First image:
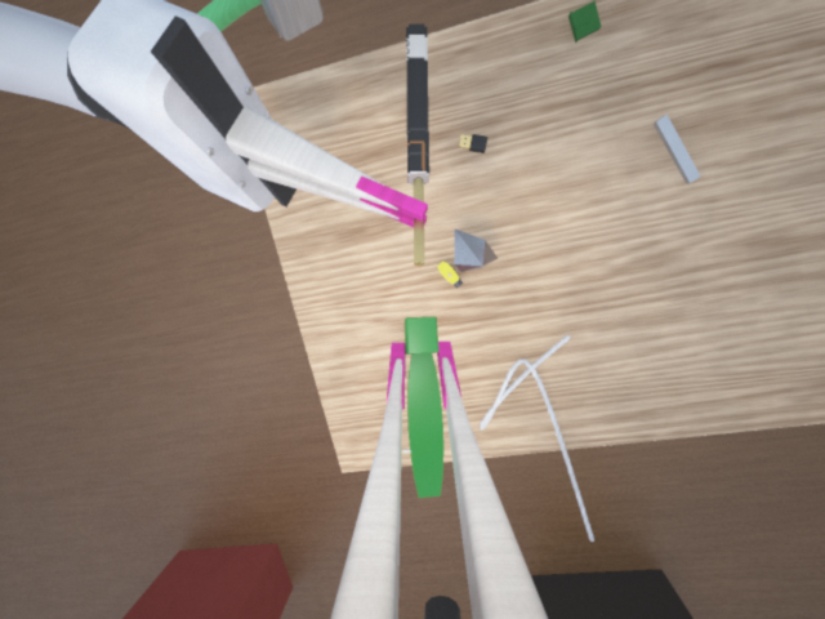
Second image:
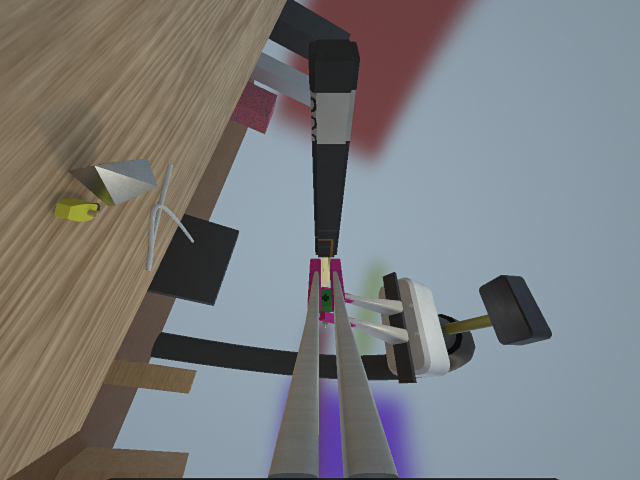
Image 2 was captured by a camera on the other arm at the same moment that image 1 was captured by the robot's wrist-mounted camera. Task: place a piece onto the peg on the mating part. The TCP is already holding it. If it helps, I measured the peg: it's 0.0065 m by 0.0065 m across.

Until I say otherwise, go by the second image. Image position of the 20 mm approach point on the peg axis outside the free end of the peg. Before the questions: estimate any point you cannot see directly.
(324, 292)
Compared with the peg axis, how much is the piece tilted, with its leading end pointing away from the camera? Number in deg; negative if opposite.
-2
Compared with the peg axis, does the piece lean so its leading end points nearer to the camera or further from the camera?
Nearer
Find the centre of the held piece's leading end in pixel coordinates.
(325, 297)
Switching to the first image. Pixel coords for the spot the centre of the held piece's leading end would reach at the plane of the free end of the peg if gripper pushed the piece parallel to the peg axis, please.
(419, 265)
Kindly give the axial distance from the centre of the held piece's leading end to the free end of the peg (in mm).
32.3 mm
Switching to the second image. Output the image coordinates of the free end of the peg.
(324, 283)
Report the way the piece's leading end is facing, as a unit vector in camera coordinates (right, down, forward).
[0.00, -0.52, -0.85]
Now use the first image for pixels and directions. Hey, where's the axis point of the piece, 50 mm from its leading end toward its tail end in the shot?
(424, 409)
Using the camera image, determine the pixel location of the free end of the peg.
(419, 265)
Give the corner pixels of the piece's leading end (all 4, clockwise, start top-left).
(405, 317), (437, 316), (432, 320), (403, 321)
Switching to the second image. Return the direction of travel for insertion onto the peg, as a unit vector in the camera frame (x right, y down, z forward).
[0.00, -0.56, -0.83]
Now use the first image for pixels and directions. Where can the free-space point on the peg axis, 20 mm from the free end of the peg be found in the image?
(419, 298)
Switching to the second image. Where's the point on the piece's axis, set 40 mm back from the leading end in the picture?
(324, 309)
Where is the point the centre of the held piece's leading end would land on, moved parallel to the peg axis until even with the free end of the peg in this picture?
(326, 284)
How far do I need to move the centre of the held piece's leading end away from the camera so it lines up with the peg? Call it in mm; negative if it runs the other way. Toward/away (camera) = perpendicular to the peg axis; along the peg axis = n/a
0.2
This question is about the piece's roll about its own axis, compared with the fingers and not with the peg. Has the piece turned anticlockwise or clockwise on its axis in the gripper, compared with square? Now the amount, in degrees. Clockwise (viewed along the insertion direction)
Clockwise, 5°
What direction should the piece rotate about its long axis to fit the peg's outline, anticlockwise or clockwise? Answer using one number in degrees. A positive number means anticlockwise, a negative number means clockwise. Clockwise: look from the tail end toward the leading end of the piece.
5
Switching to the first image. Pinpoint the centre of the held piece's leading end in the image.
(419, 319)
